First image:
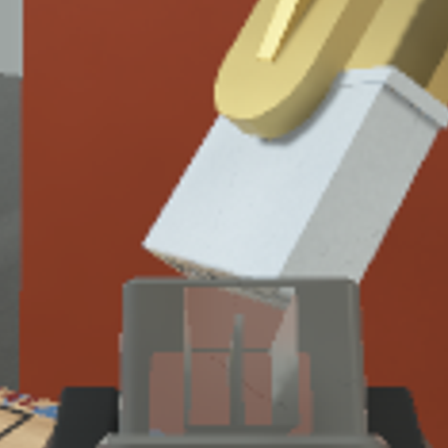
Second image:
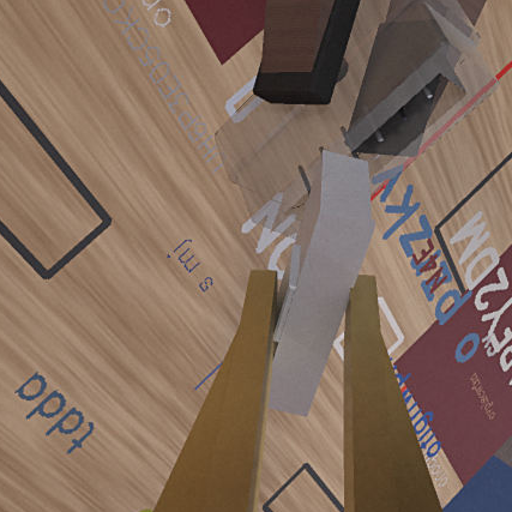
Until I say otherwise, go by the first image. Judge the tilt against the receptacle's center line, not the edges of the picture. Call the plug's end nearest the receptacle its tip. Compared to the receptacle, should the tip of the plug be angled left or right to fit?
Right.
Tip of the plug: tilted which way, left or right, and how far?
30° to the left
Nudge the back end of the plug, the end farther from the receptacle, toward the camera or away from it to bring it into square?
Away from it
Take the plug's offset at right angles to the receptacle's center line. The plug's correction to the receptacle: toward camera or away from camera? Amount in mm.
Toward camera, 18.6 mm.
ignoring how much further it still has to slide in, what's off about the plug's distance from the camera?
it's too far
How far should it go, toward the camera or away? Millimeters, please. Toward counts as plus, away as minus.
+18.6 mm
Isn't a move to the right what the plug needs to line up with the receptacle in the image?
Yes
